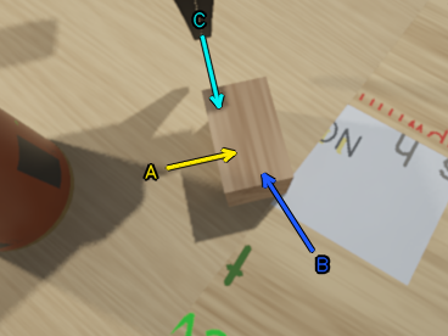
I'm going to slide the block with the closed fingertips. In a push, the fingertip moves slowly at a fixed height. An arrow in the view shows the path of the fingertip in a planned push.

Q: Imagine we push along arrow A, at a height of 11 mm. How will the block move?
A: It slides along with almost no turn.
